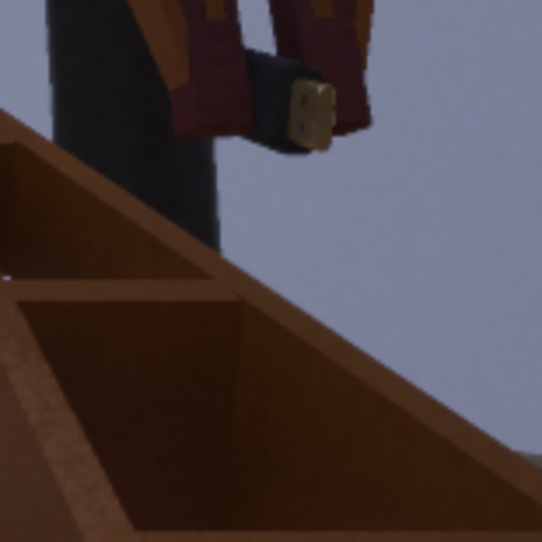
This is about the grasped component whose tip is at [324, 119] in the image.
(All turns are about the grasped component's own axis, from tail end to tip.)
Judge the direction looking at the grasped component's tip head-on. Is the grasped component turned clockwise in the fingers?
yes
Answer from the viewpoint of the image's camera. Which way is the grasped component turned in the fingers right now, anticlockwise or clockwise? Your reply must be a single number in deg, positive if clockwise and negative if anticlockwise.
6
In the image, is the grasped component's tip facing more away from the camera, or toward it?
toward
